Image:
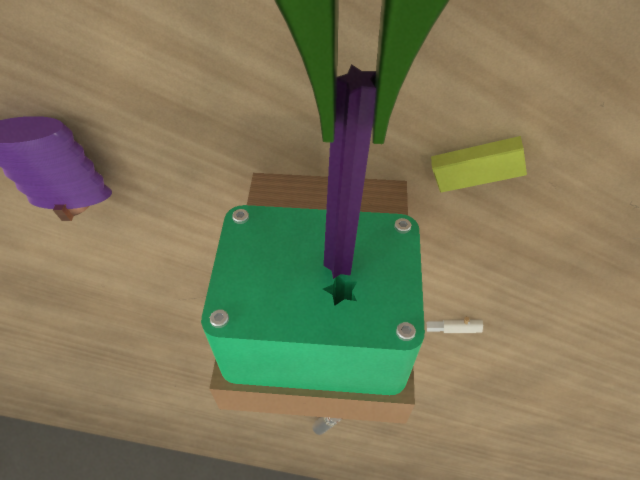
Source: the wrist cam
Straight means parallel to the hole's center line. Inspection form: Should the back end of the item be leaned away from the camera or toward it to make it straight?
The back end should be leaned 2° away from the camera.

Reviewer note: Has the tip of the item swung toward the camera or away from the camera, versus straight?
The tip has swung 2° away from the camera.

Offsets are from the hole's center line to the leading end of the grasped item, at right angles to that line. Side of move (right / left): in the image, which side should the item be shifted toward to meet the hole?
Right

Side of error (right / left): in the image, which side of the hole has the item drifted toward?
Left

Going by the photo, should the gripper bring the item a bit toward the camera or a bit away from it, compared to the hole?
A bit toward the camera, 7.8 mm.

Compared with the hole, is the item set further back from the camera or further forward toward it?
Further back
